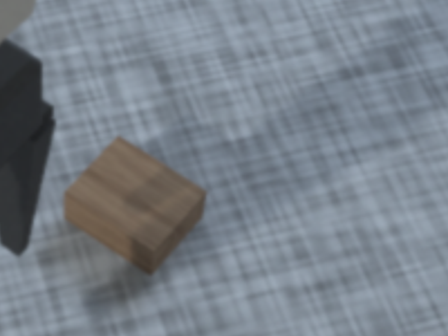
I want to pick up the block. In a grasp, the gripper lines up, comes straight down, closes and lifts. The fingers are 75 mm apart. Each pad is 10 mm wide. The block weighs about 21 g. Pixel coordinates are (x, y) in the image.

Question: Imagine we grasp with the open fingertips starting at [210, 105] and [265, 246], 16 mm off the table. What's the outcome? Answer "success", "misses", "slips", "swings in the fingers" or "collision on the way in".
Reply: misses
